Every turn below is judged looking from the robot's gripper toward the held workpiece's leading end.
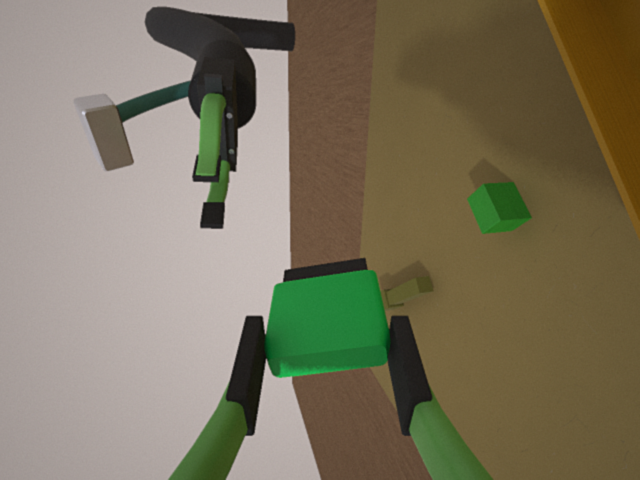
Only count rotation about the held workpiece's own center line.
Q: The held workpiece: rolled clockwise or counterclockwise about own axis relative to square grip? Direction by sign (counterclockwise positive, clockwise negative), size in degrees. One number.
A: 11
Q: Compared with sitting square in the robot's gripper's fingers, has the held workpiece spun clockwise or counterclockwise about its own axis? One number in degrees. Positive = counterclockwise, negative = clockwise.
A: 11
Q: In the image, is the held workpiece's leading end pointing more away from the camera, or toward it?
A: away
